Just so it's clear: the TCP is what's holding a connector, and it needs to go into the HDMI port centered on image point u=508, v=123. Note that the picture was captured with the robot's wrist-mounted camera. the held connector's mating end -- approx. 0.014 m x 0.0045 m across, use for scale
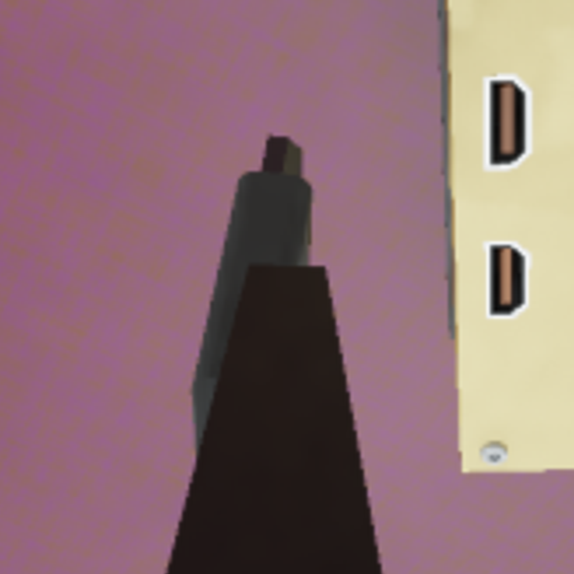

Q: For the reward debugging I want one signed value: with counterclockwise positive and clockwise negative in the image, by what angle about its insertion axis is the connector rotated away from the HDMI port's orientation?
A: -7°

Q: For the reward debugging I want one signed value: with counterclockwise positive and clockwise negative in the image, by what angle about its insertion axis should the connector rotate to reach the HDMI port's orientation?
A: 7°

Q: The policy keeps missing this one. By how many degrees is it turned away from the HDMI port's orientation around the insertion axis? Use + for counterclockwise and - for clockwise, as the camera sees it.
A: -7°

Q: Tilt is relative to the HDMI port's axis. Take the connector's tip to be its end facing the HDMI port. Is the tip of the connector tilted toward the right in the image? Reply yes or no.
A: yes

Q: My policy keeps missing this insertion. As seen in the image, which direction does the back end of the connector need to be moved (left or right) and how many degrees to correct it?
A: Right, 4 degrees

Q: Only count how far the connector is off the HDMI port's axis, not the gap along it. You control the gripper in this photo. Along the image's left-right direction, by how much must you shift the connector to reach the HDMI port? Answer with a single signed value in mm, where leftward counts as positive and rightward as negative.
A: -30 mm

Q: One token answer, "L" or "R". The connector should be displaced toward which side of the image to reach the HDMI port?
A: R

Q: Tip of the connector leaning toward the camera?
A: Yes
